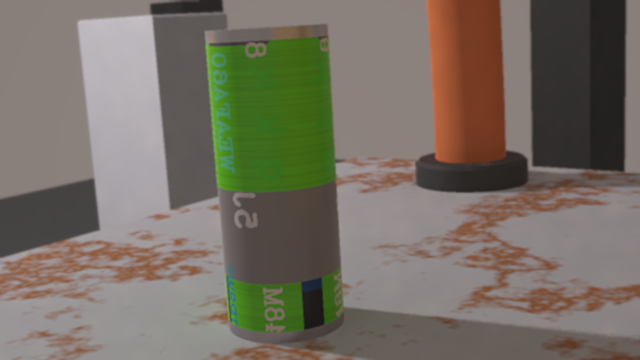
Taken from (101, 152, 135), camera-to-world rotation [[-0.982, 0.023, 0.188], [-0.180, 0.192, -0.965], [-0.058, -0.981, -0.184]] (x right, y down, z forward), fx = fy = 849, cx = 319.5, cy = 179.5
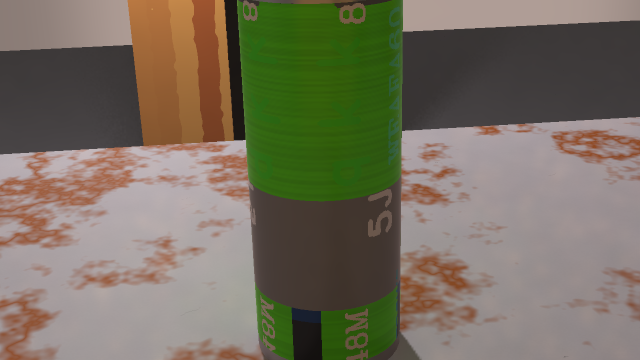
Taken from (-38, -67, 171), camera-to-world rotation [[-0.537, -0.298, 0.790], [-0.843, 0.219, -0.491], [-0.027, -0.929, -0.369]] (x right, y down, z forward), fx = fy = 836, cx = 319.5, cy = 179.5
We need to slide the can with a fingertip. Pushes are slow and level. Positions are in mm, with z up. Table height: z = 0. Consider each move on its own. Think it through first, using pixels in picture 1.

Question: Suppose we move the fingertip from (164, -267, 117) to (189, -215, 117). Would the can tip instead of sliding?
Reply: Center of mass: (277, 179)
Path: (349, 58) to (275, 67)
The push is 117 mm up, and the edge of the base is 26 mm past the center of mass.
Tipping takes table friction over about 0.2, and most tables have more.
Answer: Yes.

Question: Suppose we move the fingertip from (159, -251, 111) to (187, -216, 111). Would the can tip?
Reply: Center of mass: (277, 179)
Path: (354, 72) to (281, 80)
The push is 111 mm up, and the edge of the base is 26 mm past the center of mass.
Tipping takes table friction over about 0.2, and most tables have more.
Answer: Yes
